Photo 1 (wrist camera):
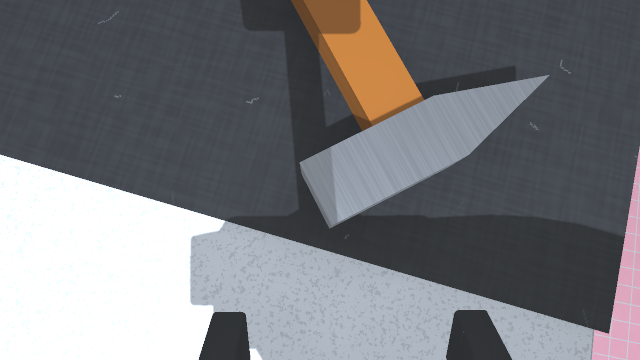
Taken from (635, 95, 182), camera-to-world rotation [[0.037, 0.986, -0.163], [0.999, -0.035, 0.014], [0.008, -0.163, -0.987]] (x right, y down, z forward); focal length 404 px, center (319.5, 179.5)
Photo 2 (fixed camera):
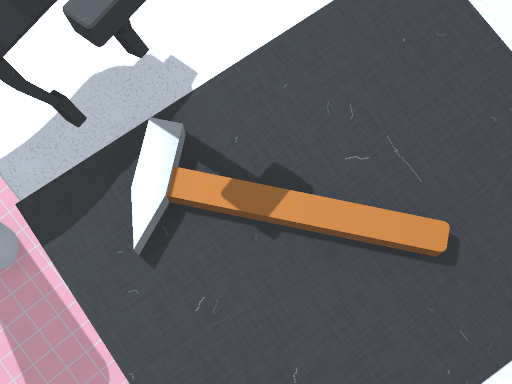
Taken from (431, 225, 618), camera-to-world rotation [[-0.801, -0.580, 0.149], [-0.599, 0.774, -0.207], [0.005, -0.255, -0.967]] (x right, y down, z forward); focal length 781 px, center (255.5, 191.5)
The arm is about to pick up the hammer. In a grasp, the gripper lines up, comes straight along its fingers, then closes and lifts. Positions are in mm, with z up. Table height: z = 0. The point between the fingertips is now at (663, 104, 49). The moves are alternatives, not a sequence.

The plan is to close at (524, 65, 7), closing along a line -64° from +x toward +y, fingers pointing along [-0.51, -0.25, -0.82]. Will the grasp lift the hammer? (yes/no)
no

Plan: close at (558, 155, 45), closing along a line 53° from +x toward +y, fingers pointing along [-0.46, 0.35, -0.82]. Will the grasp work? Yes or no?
No

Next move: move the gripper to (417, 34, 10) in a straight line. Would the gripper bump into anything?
Yes

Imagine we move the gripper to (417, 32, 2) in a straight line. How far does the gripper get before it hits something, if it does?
About 87 mm

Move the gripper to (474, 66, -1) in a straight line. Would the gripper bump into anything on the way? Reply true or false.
true
